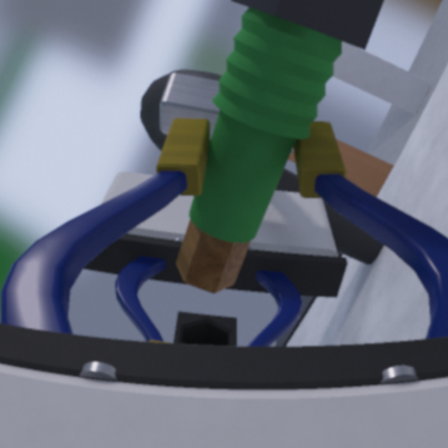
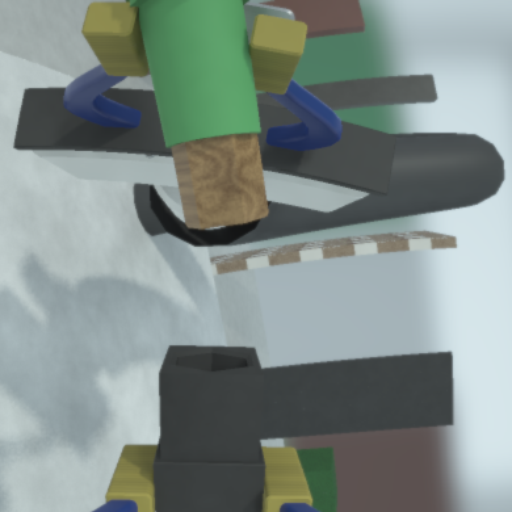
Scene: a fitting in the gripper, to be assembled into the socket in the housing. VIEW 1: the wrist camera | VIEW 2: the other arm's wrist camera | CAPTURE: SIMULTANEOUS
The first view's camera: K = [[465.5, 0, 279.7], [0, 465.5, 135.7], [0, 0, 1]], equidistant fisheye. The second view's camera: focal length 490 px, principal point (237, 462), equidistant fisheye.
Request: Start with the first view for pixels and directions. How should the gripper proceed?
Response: Tilt the fitting's tail end 11° left and 7° towards the camera, pivoting on its tip. Twist it 22° clockwise, as seen from its tail end. Shift the fitting 2.3 mm right and 2.3 mm away from the camera. Then push it straight in.
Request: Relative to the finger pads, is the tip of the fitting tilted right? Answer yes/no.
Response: No
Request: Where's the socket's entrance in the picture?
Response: (205, 339)
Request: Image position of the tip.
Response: (204, 275)
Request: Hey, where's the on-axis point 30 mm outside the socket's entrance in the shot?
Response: (212, 271)
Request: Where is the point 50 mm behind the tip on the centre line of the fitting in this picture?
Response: (262, 113)
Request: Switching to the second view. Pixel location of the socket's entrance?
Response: (211, 358)
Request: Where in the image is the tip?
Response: (227, 221)
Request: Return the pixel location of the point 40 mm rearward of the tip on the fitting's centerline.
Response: (196, 42)
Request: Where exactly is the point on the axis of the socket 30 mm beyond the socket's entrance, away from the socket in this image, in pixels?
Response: (216, 220)
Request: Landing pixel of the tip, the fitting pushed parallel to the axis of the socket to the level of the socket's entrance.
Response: (222, 356)
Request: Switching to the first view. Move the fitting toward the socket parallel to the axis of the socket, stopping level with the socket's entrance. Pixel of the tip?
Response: (198, 343)
